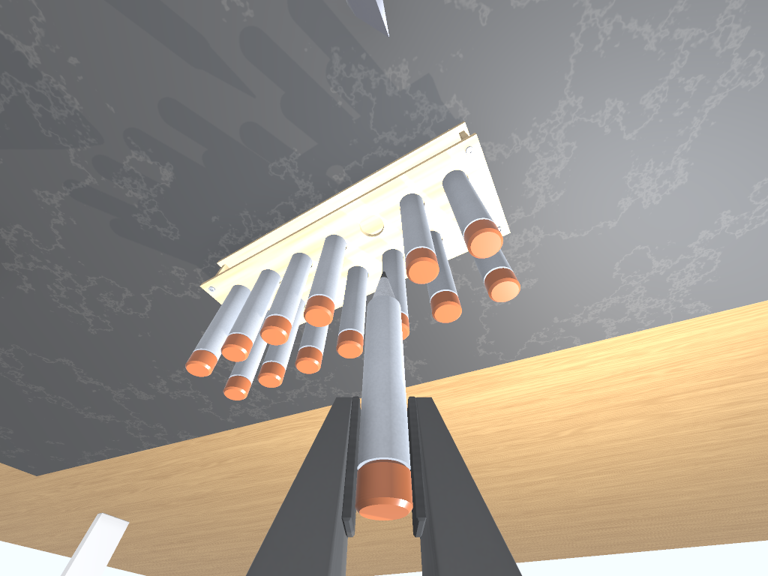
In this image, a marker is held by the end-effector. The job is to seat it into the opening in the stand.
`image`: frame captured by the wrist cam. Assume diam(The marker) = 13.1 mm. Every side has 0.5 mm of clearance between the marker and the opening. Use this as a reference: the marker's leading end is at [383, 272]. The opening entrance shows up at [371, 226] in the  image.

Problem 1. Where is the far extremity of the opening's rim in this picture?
[371, 236]
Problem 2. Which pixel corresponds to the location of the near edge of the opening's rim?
[372, 214]
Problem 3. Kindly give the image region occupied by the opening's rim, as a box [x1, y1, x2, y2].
[359, 214, 383, 236]
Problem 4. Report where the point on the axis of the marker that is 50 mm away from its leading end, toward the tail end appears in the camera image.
[383, 364]
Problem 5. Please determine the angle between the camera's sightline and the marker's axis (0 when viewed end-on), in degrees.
36°
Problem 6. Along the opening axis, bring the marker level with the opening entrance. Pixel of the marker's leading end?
[383, 221]
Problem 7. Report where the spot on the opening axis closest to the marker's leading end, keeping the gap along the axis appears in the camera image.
[368, 278]
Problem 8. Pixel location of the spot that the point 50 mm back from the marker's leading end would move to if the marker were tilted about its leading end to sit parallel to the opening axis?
[383, 363]
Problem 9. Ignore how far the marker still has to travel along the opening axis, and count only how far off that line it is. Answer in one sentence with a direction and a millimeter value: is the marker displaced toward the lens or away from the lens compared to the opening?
It is displaced 3 mm toward the lens.
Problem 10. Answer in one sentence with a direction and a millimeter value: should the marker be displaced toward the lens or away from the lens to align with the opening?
It should be displaced 3 mm away from the lens.
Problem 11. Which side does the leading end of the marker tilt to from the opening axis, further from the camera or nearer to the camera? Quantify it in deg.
nearer, 1°
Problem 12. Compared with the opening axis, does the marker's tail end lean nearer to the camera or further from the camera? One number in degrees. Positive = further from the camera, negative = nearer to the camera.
1
